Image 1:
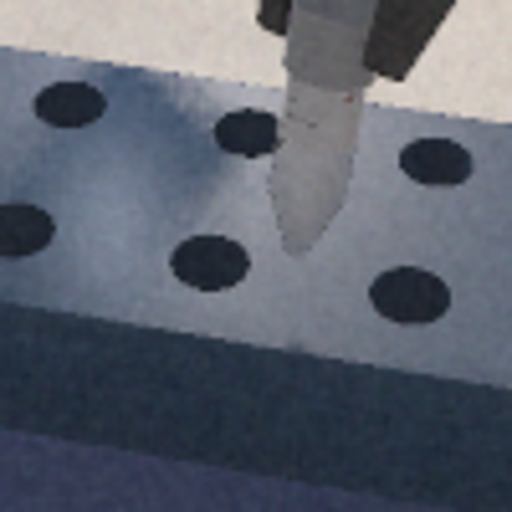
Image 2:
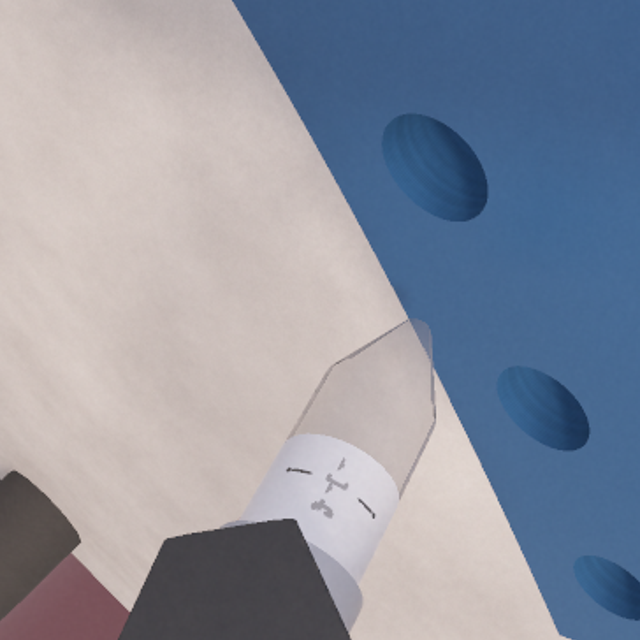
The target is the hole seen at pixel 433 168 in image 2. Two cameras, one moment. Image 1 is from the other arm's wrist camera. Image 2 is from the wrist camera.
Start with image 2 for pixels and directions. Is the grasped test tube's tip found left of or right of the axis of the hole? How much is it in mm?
10.2 mm right
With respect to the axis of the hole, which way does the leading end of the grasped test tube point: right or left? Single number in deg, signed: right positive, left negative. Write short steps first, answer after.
Leading end at [417, 328]
20 mm back along its center line: [339, 476]
If it were straight, that would be at [292, 460]
The difference has a component of 42.2 px right
At about 10.77 px/mm, that's 42.2 / 10.77 = 3.9 mm
Its rear end leans asin(3.9 / 20) = 11° that way, so its leading end points left
So: -11
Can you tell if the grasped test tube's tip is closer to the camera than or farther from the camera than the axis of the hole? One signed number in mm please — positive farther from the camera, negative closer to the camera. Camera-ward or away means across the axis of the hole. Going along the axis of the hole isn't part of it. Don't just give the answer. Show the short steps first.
Image 2: leading end at [417, 328], hole at [433, 168]
Image 1: leading end at [295, 253], hole at [209, 262]
Let g be the gap along the axis, d the offset away from image 2's camera, and s the offset to the right in image 2
s ≈ 10.2 mm
In image 2 it looks 12.4 mm out along the axis: 0.77 g + 0.63 d - 0.04 s = 12.4
In image 1 it looks 1.6 mm out along the axis: 0.72 g - 0.66 d + 0.22 s = 1.6
Solving: g = 8.4 mm, d = 10.1 mm
So: +10.1
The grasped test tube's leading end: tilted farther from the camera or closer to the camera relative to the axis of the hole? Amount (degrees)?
11° farther
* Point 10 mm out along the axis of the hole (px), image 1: [211, 214]
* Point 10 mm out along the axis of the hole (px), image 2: [373, 224]
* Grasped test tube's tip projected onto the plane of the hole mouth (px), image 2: [462, 281]
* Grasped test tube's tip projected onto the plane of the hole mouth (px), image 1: [293, 293]
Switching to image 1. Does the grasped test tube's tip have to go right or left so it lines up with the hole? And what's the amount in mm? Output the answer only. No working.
13.1 mm left
